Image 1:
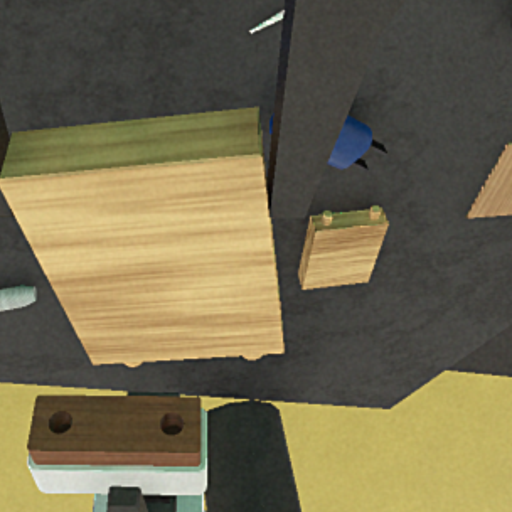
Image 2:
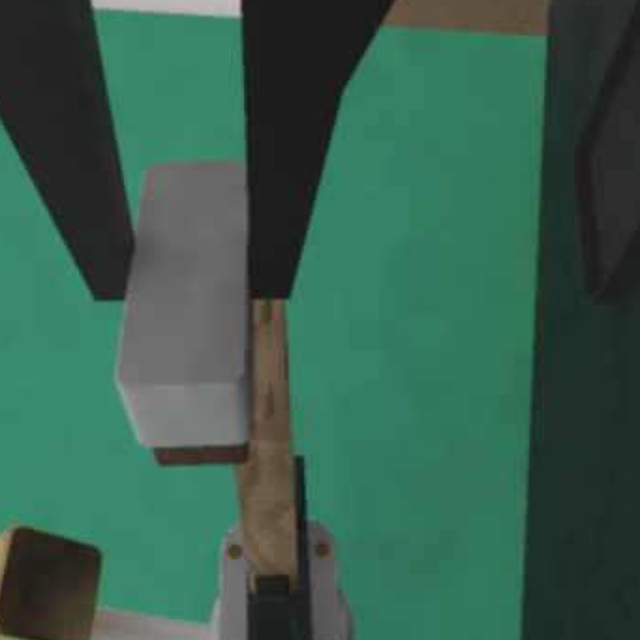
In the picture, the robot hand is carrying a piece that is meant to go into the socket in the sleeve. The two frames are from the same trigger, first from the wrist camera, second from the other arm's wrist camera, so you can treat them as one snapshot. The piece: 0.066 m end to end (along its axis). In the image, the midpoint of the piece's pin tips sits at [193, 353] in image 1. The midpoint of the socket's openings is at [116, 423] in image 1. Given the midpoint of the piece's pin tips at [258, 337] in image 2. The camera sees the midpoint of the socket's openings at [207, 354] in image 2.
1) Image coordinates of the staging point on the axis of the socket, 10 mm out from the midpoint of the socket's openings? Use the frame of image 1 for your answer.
[112, 404]

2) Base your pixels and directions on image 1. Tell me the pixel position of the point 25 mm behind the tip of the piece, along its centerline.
[174, 290]

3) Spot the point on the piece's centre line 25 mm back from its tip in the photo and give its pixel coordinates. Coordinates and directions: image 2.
[265, 416]

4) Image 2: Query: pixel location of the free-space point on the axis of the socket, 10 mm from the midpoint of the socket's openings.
[213, 387]

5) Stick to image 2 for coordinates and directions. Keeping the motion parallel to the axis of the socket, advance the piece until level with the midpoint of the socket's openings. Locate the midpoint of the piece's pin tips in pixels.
[251, 270]

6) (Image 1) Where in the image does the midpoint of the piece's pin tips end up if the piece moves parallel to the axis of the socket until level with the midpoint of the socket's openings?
[193, 395]

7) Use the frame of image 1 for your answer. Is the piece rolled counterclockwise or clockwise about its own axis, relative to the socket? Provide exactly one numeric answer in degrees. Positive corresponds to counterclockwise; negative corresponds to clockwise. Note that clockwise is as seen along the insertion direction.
0

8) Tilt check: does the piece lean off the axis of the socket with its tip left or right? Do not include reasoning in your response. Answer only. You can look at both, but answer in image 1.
Right

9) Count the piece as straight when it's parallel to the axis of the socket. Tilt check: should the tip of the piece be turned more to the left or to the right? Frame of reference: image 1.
left

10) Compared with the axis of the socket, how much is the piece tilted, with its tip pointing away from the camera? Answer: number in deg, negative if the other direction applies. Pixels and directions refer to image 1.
-1

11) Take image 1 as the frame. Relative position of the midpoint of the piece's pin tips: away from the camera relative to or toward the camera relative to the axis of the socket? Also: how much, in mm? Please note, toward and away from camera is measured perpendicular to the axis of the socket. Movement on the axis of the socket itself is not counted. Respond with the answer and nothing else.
4.3 mm away

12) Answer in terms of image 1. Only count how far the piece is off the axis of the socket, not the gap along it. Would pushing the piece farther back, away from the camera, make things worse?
Yes
